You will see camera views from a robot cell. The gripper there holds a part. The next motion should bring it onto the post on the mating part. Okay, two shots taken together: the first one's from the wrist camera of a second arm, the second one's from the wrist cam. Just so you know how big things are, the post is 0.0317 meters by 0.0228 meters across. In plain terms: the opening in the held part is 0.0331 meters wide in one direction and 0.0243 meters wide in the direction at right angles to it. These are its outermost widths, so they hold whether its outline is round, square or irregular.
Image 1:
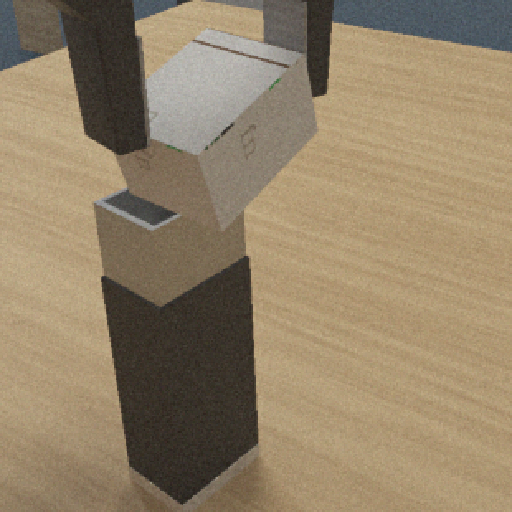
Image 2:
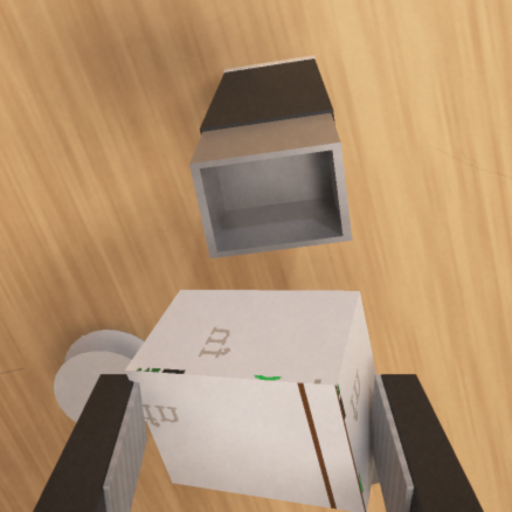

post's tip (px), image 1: (169, 192)
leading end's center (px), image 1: (225, 162)
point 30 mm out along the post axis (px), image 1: (158, 83)
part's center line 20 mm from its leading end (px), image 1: (205, 93)
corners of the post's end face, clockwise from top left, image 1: (93, 202), (183, 160), (242, 183), (152, 230)
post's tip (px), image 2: (272, 203)
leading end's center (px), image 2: (280, 346)
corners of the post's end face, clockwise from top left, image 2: (189, 163), (341, 142), (352, 240), (210, 258)
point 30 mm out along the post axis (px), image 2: (271, 280)
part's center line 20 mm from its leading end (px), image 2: (247, 429)
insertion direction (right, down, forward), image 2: [0.03, -0.35, 0.94]
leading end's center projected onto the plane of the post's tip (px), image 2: (279, 297)
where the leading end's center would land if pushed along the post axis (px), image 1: (229, 224)
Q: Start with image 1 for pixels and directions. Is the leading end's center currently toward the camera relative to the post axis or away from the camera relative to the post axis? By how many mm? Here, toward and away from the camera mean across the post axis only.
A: toward, 19 mm
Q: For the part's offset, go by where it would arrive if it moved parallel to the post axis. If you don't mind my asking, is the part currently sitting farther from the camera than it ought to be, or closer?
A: closer
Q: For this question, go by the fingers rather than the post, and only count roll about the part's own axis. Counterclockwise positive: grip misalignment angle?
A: +14°
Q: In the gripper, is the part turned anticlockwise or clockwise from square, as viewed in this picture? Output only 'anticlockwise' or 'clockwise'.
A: anticlockwise
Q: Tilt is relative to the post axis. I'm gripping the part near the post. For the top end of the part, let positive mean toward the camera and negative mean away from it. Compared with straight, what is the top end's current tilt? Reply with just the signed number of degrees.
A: 14
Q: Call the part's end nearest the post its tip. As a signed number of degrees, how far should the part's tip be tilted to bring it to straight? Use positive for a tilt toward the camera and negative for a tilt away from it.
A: +14°
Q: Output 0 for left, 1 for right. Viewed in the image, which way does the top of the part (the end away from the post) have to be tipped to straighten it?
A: 1
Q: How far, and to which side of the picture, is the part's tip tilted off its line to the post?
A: 10° to the right
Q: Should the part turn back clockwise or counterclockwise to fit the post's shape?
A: clockwise
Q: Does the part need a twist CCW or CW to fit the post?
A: It needs a 4° twist CW.
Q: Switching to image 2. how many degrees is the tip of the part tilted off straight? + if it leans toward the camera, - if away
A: +6°
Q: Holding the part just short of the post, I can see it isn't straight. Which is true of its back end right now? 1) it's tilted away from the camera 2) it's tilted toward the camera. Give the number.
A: 1
